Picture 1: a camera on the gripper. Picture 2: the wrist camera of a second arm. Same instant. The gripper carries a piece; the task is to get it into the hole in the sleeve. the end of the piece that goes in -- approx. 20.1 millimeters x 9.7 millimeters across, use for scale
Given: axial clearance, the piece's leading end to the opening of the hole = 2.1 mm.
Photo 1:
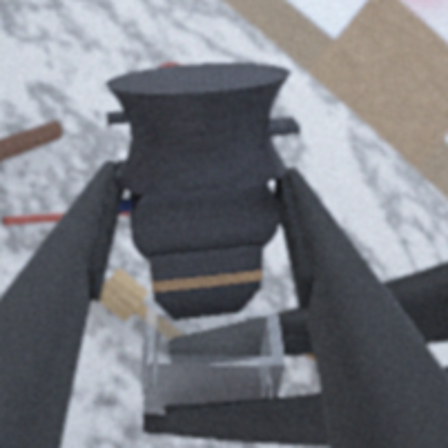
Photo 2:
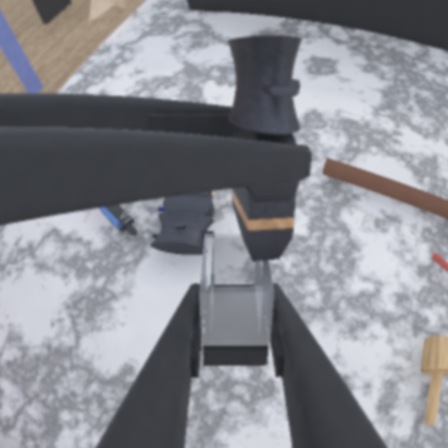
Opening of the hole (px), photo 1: (213, 334)
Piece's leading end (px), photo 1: (204, 306)
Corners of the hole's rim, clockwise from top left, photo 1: (157, 313), (266, 316), (272, 356), (154, 353)
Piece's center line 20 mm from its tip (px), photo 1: (203, 222)
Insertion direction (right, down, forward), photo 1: [-0.03, 0.91, 0.41]
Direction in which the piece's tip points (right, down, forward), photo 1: [0.04, 0.91, 0.41]
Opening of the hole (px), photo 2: (235, 259)
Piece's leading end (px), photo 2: (259, 248)
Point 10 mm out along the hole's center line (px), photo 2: (235, 221)
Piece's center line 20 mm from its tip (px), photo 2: (261, 165)
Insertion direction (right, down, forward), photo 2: [0.02, 0.85, 0.52]
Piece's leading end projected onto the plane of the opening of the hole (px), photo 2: (259, 255)
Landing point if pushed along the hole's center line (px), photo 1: (203, 314)
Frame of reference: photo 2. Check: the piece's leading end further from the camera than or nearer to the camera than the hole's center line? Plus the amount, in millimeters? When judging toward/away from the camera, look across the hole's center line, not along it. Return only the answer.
2.0 mm further
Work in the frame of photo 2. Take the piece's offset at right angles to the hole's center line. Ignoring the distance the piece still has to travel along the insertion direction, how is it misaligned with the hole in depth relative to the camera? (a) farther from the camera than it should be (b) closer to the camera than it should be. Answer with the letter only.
a
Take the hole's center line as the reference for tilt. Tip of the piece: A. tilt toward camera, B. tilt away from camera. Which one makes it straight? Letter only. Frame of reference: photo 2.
B
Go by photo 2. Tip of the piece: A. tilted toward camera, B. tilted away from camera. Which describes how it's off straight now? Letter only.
A
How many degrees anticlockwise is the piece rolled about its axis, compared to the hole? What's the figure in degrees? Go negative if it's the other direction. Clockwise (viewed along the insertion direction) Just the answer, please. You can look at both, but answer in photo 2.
8.3
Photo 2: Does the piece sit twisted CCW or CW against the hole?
It sits twisted 8.3° CCW.
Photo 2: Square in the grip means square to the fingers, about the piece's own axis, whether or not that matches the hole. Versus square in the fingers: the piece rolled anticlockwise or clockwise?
Anticlockwise
